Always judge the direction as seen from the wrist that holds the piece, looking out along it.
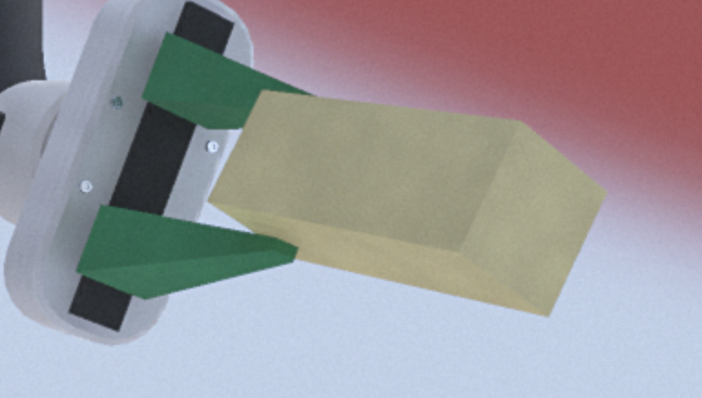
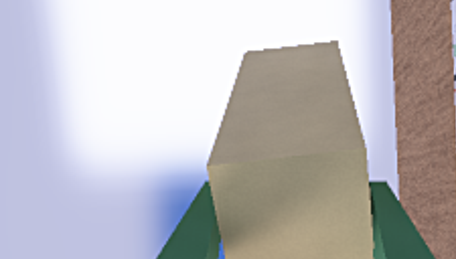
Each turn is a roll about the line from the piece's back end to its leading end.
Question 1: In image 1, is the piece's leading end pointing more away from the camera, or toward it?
toward
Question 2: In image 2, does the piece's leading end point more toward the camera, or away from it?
away
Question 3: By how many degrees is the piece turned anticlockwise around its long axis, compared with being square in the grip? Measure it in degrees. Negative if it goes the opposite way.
+7.0
